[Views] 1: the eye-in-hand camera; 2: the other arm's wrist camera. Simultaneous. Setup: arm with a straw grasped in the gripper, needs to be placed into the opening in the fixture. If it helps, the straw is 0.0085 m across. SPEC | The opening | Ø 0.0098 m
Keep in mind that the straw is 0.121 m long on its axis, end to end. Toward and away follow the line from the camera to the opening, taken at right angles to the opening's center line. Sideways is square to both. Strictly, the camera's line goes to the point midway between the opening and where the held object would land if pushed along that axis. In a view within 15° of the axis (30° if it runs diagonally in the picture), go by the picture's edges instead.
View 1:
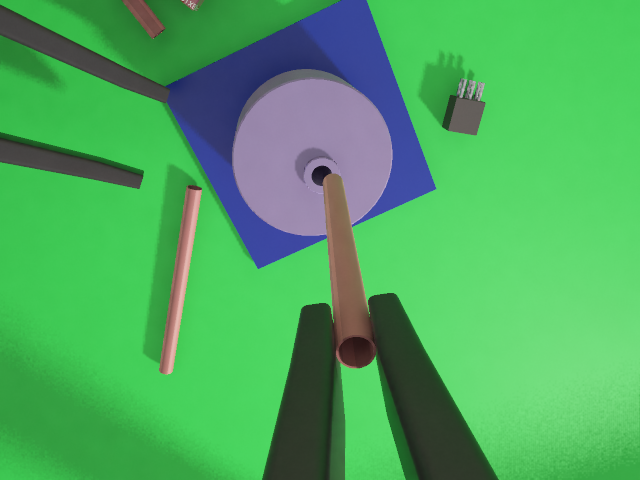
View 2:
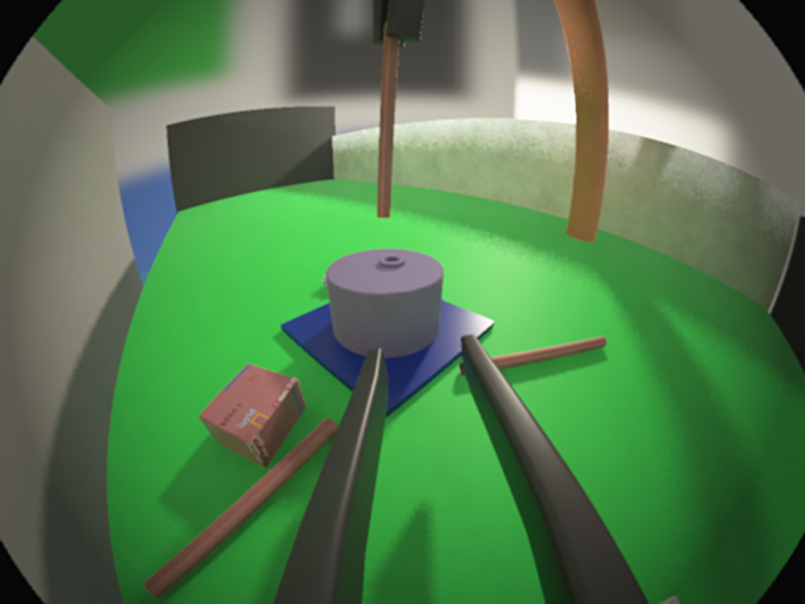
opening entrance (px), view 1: [321, 175]
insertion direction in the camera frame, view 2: [0.00, 0.86, 0.52]
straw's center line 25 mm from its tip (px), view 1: [335, 203]
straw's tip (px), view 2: [383, 216]
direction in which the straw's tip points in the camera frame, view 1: [0.00, -0.39, 0.92]
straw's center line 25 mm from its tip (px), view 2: [384, 176]

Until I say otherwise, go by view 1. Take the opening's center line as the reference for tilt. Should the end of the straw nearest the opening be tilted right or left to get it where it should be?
left

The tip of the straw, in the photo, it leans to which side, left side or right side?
right
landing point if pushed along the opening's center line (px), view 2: [384, 259]
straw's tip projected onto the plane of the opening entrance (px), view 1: [325, 166]
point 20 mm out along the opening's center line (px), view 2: [391, 229]

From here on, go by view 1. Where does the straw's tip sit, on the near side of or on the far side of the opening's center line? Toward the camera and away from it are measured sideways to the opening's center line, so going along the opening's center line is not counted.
near side

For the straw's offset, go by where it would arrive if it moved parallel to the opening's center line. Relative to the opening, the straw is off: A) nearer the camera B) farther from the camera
A
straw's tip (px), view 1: [332, 183]
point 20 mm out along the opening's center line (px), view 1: [326, 188]
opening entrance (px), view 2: [391, 259]
